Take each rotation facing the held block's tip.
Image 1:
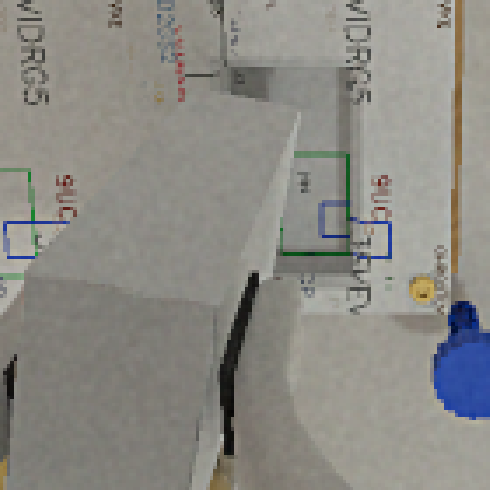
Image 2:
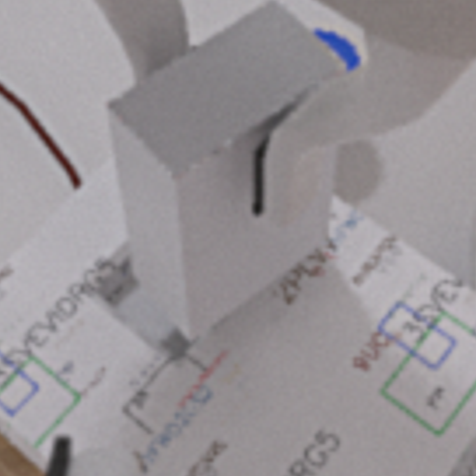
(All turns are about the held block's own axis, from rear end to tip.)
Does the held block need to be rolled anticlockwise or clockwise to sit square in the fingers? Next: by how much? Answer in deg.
10.8 degrees clockwise
